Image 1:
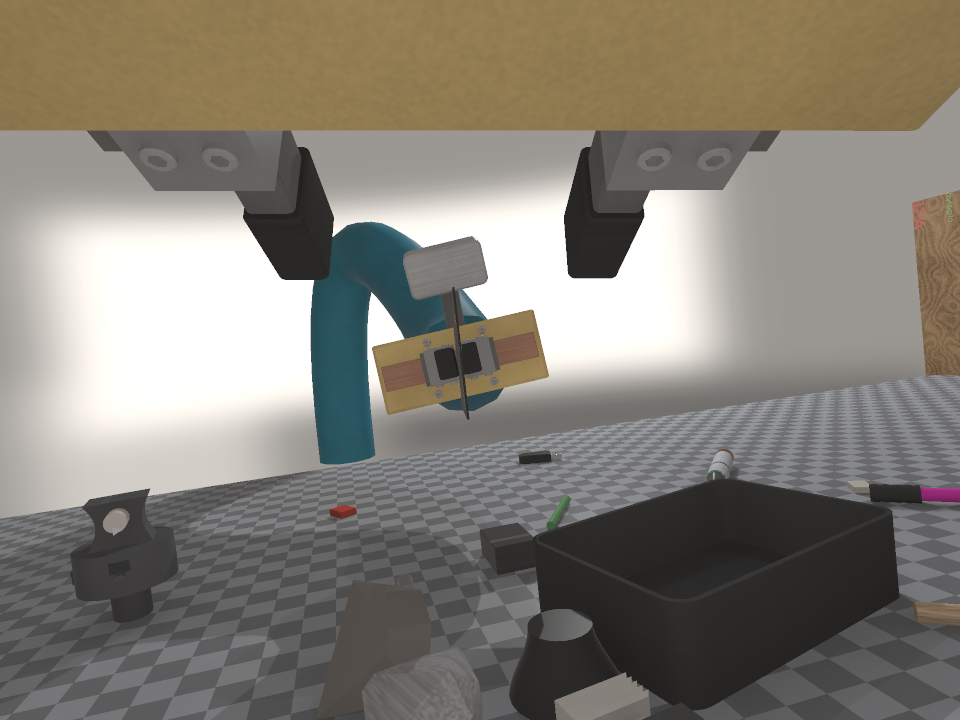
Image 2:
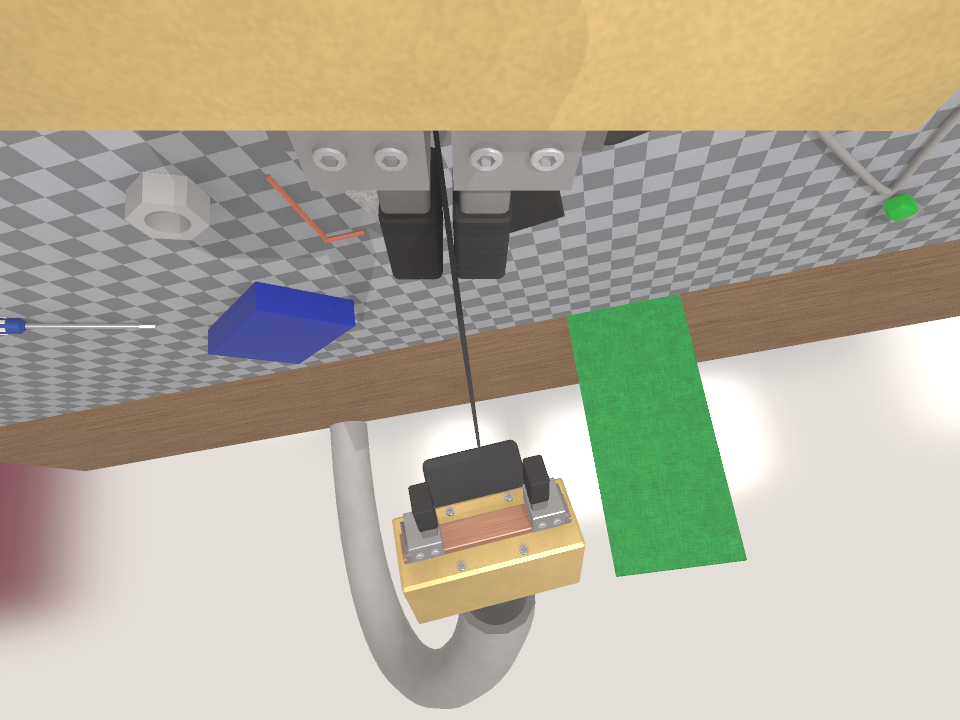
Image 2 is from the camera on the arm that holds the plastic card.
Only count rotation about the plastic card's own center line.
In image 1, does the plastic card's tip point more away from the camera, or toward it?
Toward
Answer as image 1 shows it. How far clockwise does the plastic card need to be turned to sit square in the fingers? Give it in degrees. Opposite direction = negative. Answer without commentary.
-7
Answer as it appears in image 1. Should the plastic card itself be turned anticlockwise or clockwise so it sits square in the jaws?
Anticlockwise
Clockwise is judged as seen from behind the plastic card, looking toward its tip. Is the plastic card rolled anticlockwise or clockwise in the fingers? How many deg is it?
Anticlockwise, 7°
